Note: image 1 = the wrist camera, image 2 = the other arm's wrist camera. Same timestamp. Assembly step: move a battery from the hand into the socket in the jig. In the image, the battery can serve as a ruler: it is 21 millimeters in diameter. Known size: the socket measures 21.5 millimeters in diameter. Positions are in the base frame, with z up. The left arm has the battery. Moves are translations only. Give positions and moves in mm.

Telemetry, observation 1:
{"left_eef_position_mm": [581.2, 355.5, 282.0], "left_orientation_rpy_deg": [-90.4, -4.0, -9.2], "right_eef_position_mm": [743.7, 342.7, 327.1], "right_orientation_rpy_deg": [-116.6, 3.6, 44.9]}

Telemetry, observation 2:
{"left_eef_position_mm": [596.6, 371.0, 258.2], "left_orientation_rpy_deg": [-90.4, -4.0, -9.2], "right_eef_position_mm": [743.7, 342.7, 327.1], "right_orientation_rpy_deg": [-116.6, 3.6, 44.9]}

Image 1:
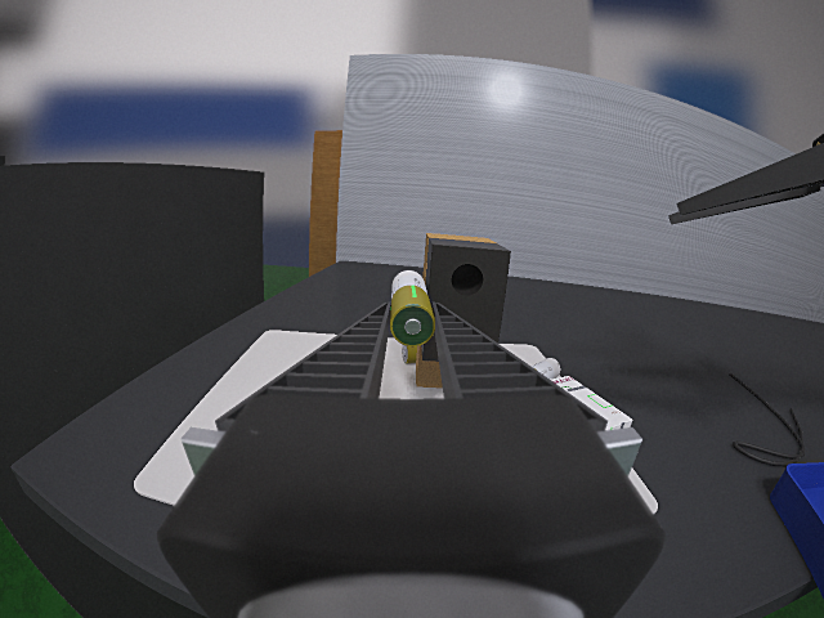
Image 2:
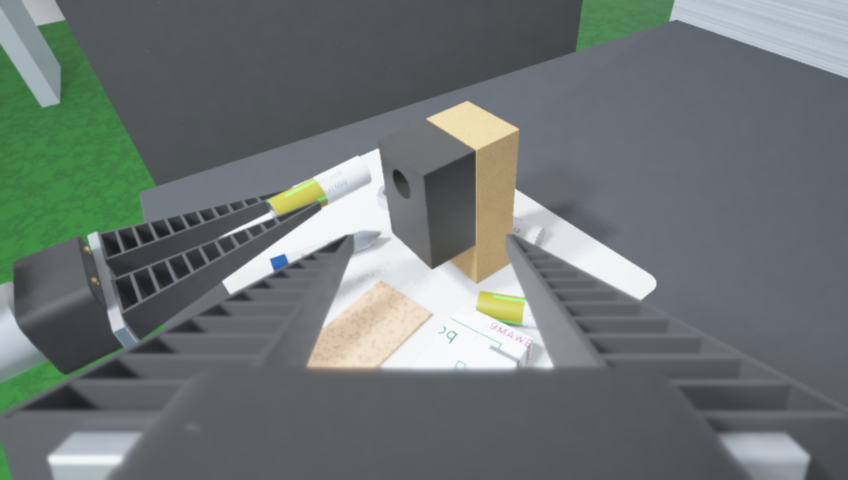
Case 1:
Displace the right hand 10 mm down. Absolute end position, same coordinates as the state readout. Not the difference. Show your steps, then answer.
Now at [743.7, 342.7, 327.1]
Move by [0.0, 0.0, -10.0]
x: 743.7 + 0.0 = 743.7
y: 342.7 + 0.0 = 342.7
z: 327.1 - 10.0 = 317.1
So: [743.7, 342.7, 317.1]
